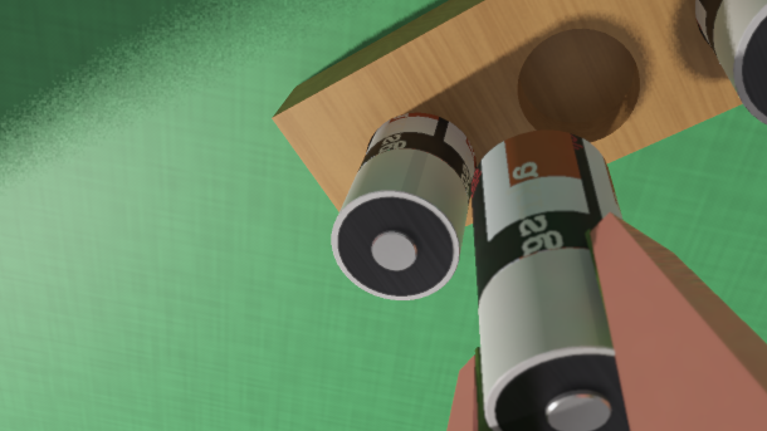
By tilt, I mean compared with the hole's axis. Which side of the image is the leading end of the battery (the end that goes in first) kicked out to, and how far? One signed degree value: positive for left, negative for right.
6.0°

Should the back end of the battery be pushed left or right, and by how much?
Left, 6.0°

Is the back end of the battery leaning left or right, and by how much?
Right, 6.0°

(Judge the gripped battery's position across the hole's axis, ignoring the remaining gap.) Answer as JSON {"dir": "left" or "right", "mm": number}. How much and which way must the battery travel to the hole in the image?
{"dir": "right", "mm": 8.3}

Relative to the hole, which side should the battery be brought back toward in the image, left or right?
Right

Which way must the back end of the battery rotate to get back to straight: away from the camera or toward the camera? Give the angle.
Toward the camera, 11.1°

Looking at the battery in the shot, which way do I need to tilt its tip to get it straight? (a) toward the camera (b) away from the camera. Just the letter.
b

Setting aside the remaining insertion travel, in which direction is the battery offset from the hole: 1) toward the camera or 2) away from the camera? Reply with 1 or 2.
2

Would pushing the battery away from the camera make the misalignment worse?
Yes

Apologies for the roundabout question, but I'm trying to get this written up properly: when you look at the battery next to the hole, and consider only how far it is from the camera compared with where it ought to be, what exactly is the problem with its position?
It's too far from the camera
